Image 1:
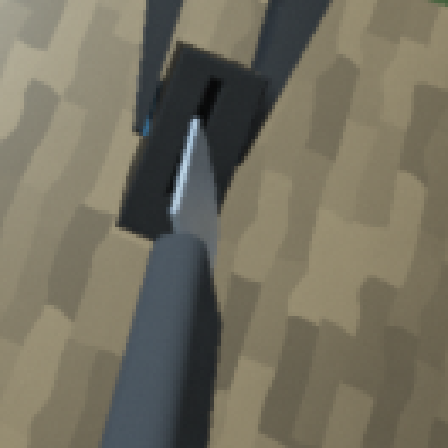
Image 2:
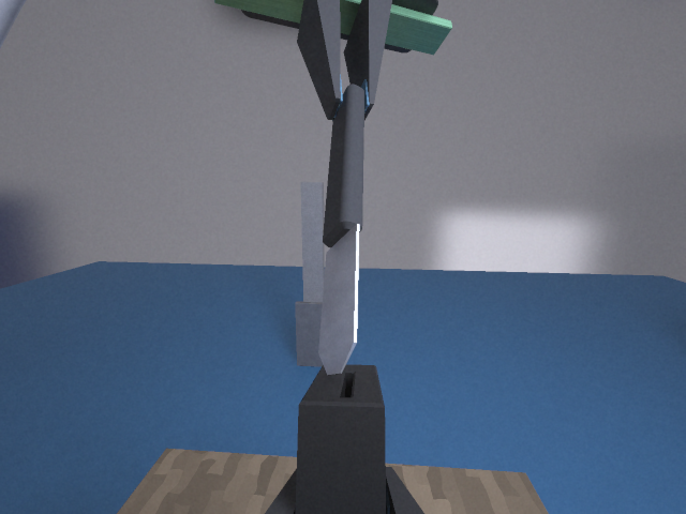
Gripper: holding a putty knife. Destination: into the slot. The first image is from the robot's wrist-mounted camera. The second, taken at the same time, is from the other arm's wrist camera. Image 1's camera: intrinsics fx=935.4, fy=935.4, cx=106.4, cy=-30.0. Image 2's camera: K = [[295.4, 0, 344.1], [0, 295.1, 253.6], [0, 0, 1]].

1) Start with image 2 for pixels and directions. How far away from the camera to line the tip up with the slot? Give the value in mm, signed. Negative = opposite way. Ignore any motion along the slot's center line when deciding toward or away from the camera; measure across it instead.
-3

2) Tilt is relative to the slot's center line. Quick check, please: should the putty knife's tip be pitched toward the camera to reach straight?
No

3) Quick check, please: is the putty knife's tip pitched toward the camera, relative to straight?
Yes

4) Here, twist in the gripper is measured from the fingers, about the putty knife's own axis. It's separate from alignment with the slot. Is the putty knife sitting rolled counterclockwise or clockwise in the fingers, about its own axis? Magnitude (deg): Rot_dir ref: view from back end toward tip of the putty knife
Counterclockwise, 11.5 degrees

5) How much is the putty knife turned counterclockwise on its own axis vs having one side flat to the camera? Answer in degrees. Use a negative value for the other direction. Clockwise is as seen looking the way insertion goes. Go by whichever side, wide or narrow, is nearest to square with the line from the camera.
25.4

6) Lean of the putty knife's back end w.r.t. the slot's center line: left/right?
Right

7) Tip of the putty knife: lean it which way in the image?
Right

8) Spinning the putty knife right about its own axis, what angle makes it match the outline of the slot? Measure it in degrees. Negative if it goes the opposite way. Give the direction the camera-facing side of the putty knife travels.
-30.4
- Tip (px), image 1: (209,160)
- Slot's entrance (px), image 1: (195,139)
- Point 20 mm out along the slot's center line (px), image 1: (198,151)
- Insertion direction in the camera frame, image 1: [0.06, 0.05, 1.00]
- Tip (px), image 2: (334,374)
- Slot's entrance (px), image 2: (347,381)
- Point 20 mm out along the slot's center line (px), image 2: (348,315)
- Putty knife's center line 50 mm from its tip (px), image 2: (341,238)
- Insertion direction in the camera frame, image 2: [-0.01, 0.99, -0.15]
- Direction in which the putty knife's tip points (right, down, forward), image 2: [-0.04, 0.89, -0.46]
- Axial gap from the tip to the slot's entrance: 1 mm
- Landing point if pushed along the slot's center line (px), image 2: (334,378)
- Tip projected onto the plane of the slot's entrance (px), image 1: (208,159)
